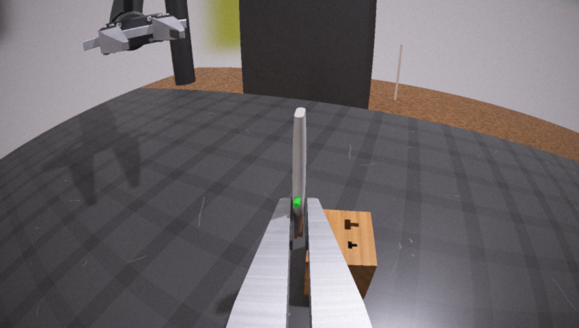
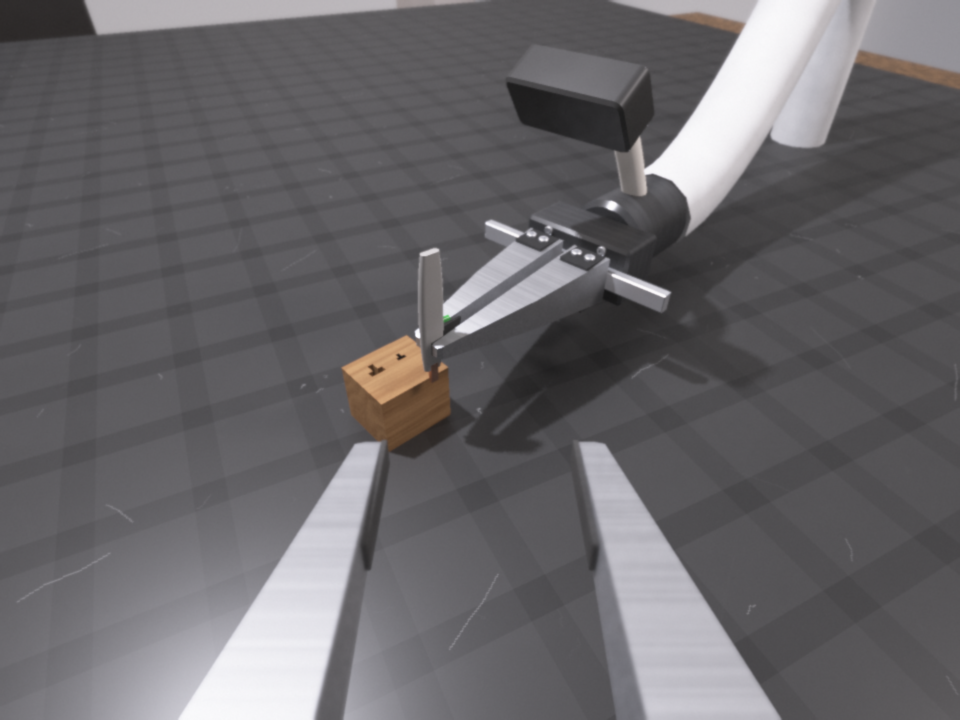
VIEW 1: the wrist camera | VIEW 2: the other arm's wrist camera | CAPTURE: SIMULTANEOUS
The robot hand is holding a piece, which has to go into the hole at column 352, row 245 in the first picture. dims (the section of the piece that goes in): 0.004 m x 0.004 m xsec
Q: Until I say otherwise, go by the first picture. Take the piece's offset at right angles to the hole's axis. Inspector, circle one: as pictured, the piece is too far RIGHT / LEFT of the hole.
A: Left

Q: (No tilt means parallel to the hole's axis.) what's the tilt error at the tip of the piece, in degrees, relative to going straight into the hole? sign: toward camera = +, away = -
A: -3°

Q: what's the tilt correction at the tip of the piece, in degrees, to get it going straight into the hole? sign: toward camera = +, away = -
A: +3°

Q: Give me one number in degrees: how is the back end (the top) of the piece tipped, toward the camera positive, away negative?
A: +3°
